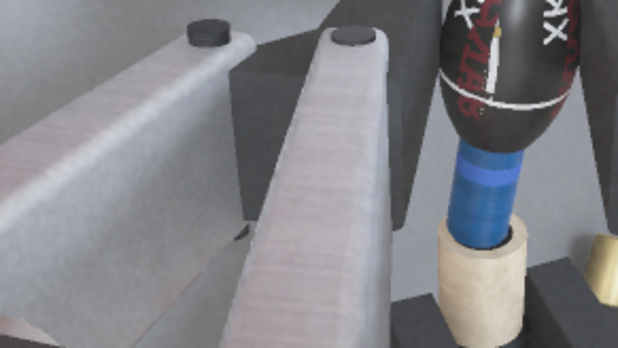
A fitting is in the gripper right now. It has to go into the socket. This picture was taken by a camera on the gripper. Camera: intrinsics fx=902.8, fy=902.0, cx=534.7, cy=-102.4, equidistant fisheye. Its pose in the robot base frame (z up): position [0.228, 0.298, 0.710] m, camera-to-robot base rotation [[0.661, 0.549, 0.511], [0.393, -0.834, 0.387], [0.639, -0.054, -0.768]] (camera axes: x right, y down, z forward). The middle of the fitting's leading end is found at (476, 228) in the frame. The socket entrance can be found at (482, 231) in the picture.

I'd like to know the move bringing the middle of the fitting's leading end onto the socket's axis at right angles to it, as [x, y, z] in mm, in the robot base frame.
[2.1, 2.9, -2.7]
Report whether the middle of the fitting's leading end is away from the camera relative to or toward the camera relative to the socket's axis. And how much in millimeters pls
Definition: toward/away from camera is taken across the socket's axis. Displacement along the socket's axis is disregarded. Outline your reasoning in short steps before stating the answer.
Leading end at (476, 228), socket at (482, 231)
Gap along the axis ≈ 4.0 mm
Pushed straight in, it lands at (476, 246)
Its miss has a component of 15.2 px toward the camera
Scale that way ≈ 3.48 px/mm
Offset = 15.2 / 3.48 = 4.4 mm
So: Toward, 4.4 mm
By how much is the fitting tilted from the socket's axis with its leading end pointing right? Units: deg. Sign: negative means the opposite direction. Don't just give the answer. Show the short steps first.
Leading end at (476, 228)
30 mm back along its center line: (504, 78)
If it were straight, that would be at (479, 71)
The difference has a component of 24.2 px right
At about 6.59 px/mm, that's 24.2 / 6.59 = 3.7 mm
Its tail end leans asin(3.7 / 30) = 7° that way, so its leading end points left
So: -7
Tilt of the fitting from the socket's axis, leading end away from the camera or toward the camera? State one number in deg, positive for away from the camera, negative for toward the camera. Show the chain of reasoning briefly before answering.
Leading end at (476, 228)
30 mm back along its center line: (504, 78)
If it were straight, that would be at (479, 71)
The difference has a component of 5.1 px toward the camera
At about 3.0 px/mm, that's 5.1 / 3.0 = 1.7 mm
Its tail end leans asin(1.7 / 30) = 3° that way, so its leading end points away from the camera
So: 3
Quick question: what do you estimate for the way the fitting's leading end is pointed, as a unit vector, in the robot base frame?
[0.56, -0.72, -0.41]
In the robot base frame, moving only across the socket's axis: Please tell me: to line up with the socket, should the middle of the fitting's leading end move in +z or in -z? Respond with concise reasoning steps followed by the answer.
Move right ≈ 1.0 mm, along [0.70, 0.39, 0.60]
Move away from the camera ≈ 4.4 mm, along [0.31, 0.59, -0.75]
z: 1.0 × 0.6 + 4.4 × -0.75 = -2.7 mm
So: -z
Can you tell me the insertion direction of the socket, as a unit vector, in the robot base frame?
[0.64, -0.71, -0.29]
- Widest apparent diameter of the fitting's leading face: 59 px
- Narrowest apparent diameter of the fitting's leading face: 37 px
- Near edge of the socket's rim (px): (482, 250)
